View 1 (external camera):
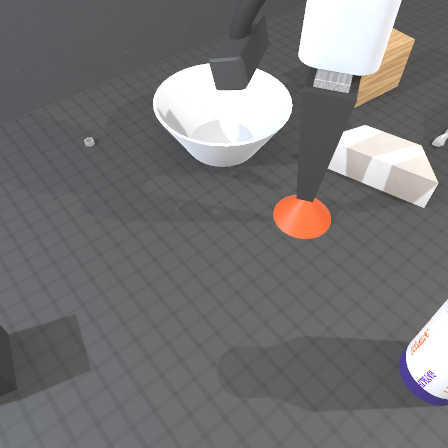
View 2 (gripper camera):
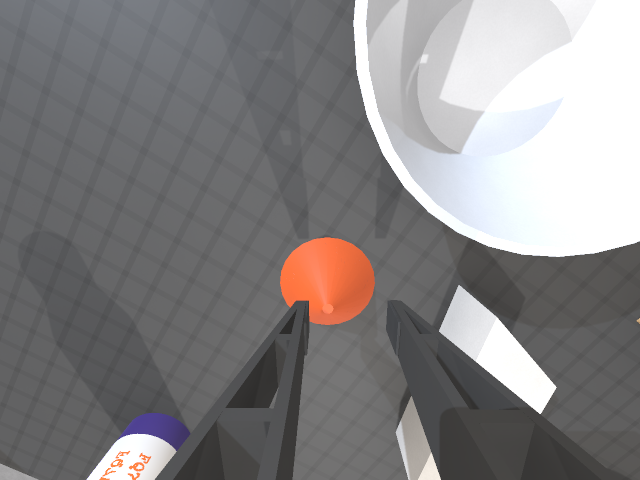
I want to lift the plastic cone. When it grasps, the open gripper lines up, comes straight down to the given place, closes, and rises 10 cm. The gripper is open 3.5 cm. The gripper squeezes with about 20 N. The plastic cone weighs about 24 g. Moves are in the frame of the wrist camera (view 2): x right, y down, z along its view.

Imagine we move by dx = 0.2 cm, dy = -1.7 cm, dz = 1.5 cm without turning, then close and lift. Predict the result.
A finger hits the plastic cone on the way in.

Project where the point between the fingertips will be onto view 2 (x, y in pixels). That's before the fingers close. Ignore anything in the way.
[349, 272]

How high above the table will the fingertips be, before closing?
1.8 cm

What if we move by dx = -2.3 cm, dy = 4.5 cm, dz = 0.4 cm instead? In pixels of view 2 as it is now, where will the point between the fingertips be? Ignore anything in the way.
[298, 408]

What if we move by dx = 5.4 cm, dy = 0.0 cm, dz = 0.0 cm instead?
[468, 315]

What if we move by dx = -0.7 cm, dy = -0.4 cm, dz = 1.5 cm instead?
[330, 299]
